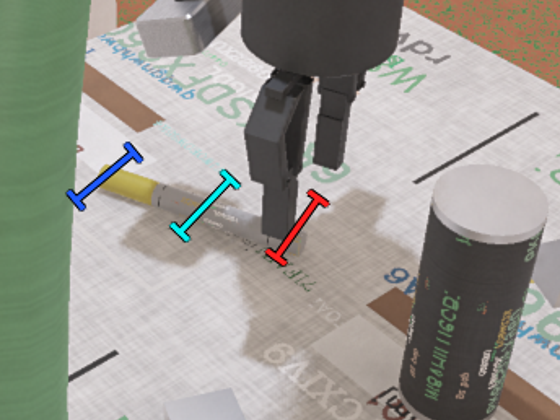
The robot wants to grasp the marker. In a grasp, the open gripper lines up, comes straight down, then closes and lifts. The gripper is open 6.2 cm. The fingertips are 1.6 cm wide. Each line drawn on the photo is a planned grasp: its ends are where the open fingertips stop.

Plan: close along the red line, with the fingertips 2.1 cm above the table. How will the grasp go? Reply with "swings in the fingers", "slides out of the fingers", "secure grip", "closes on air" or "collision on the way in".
closes on air
